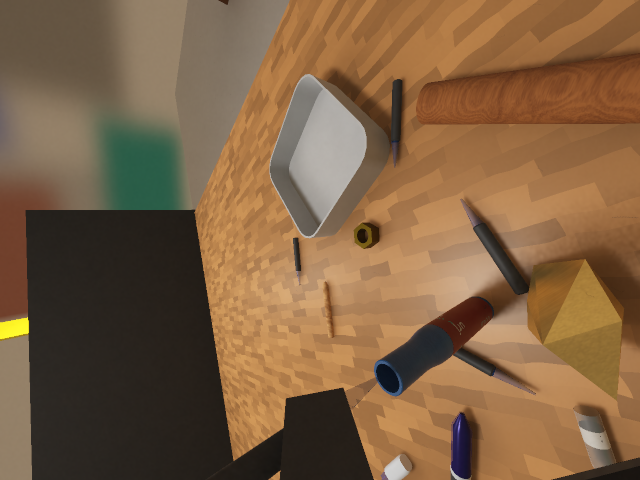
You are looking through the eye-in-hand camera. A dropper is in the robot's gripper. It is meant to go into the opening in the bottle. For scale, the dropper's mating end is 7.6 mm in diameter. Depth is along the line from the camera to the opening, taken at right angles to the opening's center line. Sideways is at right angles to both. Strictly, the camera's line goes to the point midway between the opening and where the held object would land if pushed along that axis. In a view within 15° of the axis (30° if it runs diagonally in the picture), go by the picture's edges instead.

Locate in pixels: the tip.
[379, 377]
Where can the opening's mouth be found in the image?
[387, 378]
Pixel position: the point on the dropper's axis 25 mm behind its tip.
[341, 404]
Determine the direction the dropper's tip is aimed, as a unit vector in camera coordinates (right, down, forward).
[0.78, -0.08, 0.62]
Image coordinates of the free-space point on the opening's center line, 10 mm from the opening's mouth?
[374, 387]
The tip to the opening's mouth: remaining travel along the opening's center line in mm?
4 mm
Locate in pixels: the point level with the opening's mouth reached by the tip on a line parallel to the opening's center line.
[384, 373]
